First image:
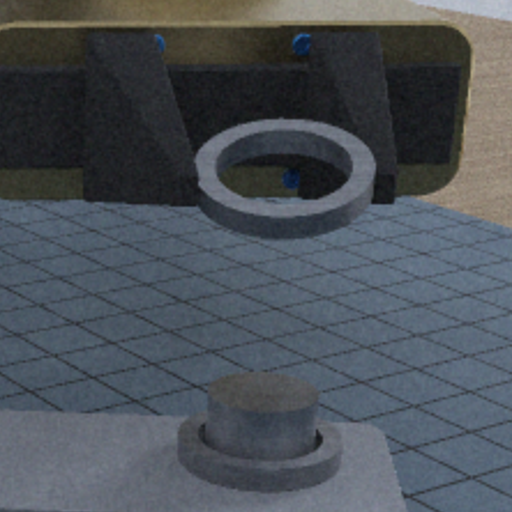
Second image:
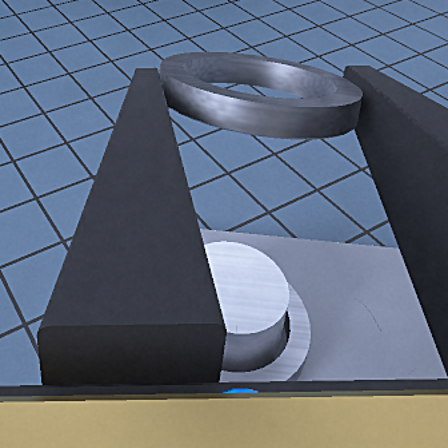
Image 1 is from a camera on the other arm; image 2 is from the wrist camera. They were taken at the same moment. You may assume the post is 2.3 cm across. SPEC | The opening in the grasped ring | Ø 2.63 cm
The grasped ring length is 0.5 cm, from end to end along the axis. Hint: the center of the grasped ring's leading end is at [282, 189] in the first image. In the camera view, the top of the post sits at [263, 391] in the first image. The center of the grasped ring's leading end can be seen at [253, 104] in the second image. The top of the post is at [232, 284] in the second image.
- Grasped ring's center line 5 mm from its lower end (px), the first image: [283, 167]
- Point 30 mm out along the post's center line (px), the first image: [274, 252]
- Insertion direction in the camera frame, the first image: [0.00, 0.89, 0.45]
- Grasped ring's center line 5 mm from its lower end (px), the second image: [257, 77]
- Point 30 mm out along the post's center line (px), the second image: [248, 176]
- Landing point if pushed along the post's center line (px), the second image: [230, 270]
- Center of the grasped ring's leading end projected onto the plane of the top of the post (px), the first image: [266, 398]
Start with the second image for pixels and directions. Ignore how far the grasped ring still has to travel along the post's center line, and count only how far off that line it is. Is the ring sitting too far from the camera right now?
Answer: Yes
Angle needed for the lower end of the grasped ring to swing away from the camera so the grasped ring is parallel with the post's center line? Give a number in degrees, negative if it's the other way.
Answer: 19
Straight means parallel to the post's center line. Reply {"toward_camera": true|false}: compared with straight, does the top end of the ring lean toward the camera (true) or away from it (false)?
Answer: {"toward_camera": false}
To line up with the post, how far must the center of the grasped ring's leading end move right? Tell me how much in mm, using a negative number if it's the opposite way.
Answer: 1.0
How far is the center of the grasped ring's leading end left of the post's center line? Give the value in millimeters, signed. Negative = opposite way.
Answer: 1.0
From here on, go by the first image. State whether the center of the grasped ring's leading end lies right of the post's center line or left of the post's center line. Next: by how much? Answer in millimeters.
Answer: 0.7 mm right
